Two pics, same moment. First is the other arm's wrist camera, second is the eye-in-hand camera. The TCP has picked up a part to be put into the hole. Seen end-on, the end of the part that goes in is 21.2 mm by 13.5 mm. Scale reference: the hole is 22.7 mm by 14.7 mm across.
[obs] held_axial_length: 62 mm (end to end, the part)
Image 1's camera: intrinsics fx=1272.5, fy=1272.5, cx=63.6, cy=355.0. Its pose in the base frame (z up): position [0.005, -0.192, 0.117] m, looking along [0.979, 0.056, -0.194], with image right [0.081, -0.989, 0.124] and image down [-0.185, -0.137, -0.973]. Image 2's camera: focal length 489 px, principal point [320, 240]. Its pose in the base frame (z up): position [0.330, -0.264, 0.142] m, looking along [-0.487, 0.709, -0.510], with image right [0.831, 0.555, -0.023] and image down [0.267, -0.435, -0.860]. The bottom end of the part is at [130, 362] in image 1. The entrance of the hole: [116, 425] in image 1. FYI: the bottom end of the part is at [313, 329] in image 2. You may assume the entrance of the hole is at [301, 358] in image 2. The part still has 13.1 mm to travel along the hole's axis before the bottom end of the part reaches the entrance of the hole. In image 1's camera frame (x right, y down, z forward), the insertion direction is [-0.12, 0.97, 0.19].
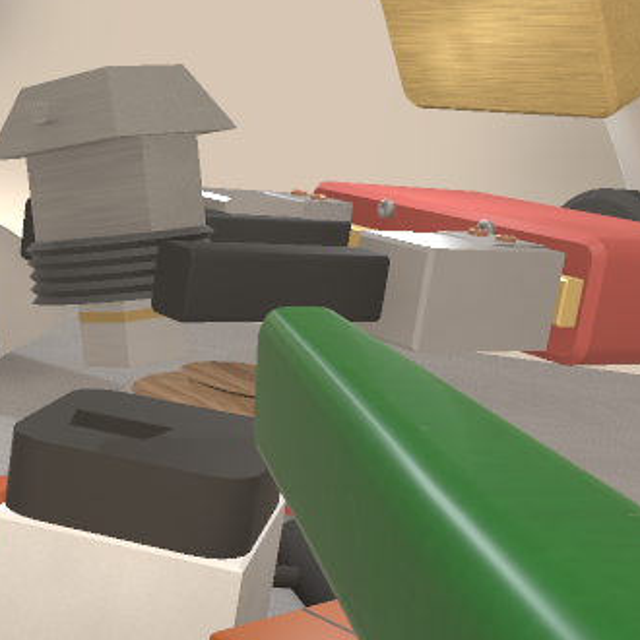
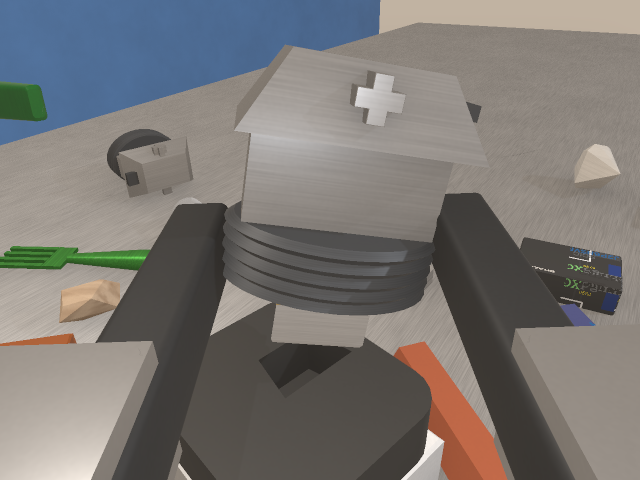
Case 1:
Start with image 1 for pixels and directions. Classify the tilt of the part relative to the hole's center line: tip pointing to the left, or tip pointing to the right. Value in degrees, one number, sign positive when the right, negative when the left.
14
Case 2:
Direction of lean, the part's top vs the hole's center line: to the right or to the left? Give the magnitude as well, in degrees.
14° left
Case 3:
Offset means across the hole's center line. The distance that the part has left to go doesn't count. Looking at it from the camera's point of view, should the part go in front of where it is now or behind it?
front
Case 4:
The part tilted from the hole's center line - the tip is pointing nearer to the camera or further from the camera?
nearer
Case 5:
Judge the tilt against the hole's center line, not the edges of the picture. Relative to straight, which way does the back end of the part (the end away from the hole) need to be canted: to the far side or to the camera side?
Camera side
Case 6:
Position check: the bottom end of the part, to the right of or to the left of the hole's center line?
right
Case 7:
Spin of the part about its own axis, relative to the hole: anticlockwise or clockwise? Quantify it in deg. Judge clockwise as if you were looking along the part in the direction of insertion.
35° clockwise
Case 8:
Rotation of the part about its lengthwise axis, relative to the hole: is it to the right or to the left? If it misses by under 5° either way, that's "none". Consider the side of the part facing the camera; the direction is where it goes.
left
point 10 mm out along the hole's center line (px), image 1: [122, 380]
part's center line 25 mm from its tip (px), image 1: [118, 248]
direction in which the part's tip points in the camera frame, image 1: [0.11, 0.99, 0.11]
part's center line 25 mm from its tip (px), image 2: [331, 232]
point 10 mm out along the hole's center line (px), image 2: [299, 329]
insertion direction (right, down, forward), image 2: [0.02, 0.86, 0.51]
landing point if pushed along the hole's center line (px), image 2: [314, 369]
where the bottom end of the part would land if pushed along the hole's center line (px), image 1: [122, 420]
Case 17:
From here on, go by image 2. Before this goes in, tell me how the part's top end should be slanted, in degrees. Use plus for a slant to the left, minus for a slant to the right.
+11°
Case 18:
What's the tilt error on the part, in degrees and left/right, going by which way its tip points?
11° left
